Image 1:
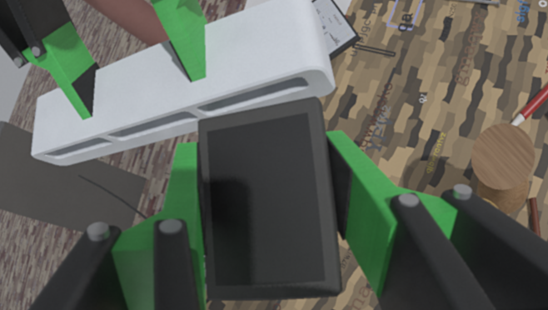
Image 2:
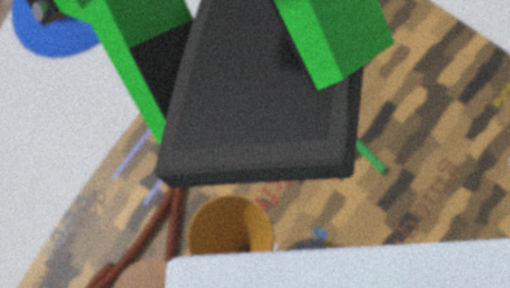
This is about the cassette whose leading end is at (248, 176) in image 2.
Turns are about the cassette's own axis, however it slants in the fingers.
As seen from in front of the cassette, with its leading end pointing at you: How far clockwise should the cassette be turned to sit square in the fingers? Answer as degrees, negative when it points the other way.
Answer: -25
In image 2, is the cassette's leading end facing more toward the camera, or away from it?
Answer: Toward
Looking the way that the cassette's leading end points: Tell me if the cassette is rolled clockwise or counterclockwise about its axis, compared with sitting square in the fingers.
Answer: Counterclockwise
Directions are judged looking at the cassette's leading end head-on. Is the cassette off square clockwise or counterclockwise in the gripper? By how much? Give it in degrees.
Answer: Clockwise, 25°
